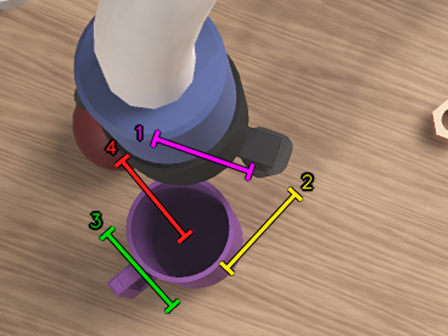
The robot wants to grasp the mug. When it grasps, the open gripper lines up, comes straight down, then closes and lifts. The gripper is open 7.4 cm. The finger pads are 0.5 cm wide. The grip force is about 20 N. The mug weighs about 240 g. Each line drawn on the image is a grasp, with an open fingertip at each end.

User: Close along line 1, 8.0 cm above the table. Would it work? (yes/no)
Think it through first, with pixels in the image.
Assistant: Open fingertips: (155, 138) and (250, 171)
Way in: clear.
Between the pads: nothing. They close 1.6 cm to the side of it.
Answer: no
